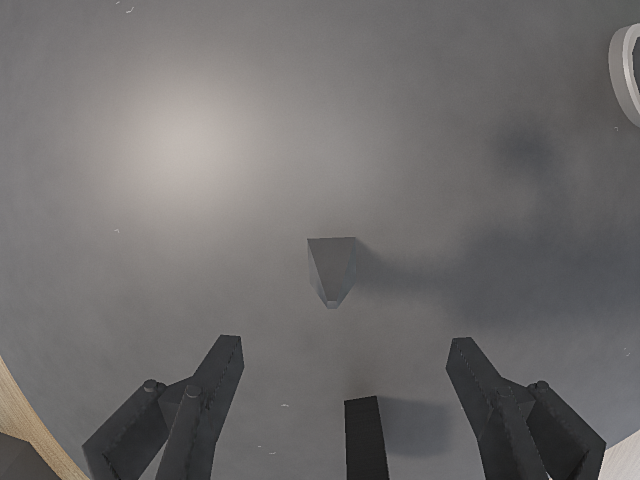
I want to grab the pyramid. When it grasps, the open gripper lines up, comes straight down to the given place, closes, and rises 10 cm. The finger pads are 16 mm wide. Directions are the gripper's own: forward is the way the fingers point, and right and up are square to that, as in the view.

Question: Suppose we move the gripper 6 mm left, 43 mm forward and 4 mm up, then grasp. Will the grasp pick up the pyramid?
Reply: Yes.

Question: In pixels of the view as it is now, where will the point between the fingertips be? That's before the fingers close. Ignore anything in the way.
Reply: [332, 298]

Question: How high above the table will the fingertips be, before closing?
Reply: 57 mm

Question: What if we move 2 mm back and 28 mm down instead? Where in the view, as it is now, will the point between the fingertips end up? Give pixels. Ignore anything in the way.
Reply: [344, 409]

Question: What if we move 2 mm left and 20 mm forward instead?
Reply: [340, 329]

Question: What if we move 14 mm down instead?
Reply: [345, 383]

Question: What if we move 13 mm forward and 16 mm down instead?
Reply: [344, 367]

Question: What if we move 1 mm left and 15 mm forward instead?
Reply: [342, 336]

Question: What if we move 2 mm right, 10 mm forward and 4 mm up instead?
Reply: [351, 335]

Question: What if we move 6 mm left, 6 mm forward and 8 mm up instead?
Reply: [332, 330]

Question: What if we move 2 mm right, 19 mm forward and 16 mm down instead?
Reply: [347, 359]
